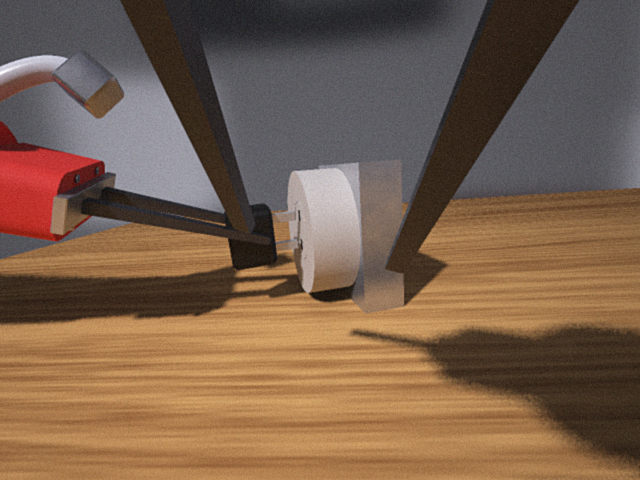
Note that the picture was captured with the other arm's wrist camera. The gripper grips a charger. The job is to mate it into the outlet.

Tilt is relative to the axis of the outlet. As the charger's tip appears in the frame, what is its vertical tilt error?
Tip tilted up
